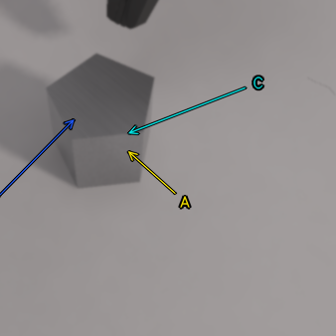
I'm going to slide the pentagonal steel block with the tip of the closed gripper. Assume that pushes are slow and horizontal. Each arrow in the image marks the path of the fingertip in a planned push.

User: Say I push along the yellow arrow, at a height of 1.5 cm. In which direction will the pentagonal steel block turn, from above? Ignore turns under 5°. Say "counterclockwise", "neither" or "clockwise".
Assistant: neither
